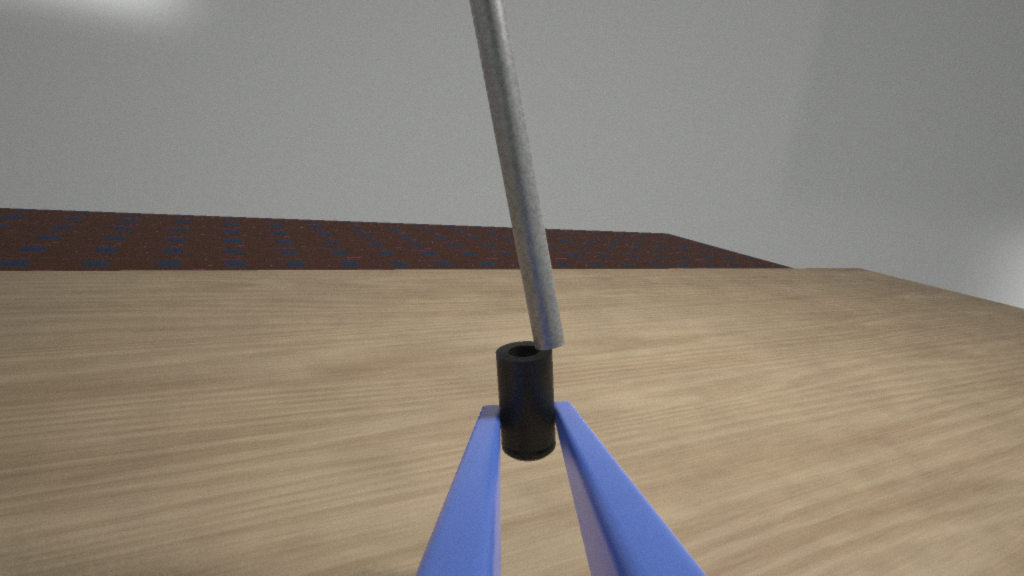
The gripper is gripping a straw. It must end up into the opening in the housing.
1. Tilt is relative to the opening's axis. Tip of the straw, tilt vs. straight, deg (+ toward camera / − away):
4°

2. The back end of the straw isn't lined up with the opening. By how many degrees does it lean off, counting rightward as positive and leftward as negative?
-8°

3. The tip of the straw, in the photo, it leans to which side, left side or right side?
right

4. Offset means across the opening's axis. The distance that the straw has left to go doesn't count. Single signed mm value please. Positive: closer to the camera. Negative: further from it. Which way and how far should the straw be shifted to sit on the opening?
-3

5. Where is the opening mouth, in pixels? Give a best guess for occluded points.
(523, 350)

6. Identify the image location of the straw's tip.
(549, 344)

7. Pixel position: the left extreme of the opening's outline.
(507, 351)

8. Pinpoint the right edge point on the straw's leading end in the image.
(564, 342)

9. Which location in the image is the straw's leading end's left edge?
(534, 347)

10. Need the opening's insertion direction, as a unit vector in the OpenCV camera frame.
[0.05, 0.97, 0.25]

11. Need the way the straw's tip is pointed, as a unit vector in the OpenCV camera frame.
[0.19, 0.97, 0.18]

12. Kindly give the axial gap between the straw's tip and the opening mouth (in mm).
3 mm

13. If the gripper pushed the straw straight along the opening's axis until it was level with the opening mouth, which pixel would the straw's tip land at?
(550, 353)

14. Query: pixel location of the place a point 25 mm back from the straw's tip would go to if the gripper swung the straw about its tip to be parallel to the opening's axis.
(546, 267)
